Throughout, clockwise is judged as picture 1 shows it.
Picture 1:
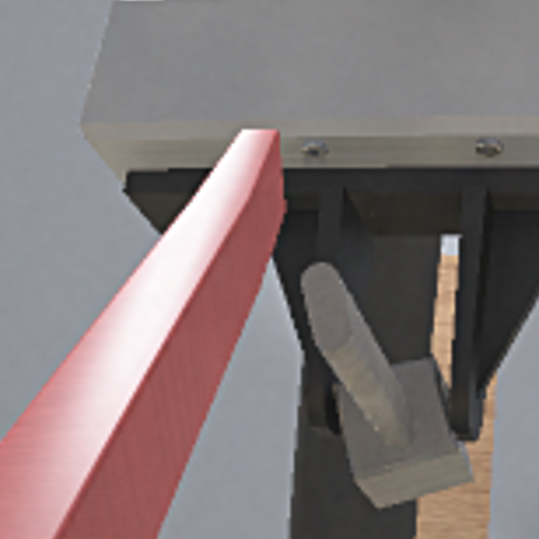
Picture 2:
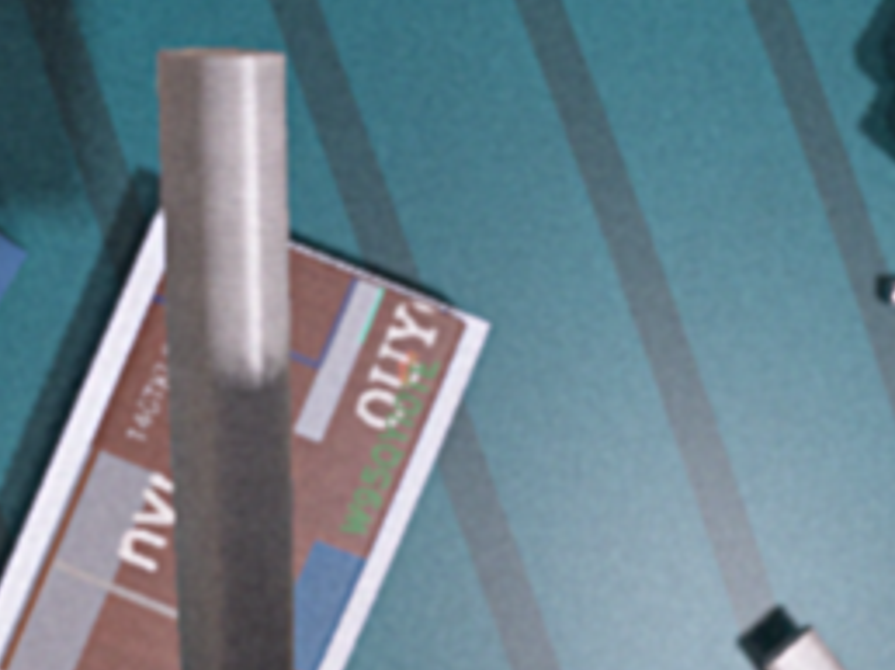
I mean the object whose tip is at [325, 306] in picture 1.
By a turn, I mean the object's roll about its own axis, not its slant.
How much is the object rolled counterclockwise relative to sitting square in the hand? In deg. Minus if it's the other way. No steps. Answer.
20
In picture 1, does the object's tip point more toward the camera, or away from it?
Toward
